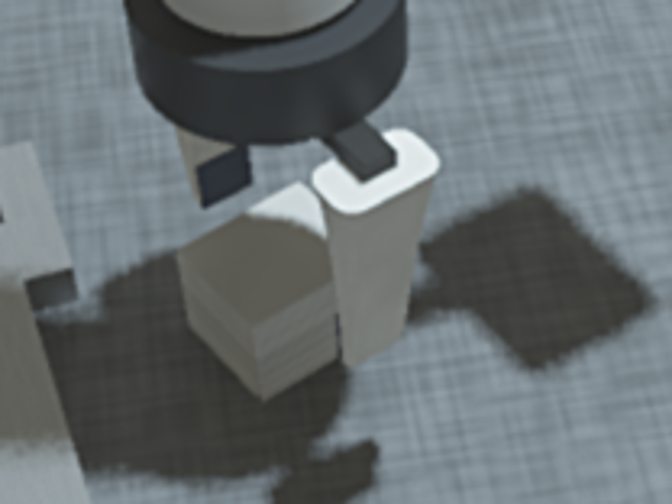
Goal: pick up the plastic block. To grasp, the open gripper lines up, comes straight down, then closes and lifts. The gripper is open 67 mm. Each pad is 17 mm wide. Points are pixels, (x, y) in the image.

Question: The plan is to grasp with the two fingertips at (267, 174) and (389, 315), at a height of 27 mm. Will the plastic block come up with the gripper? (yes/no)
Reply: yes
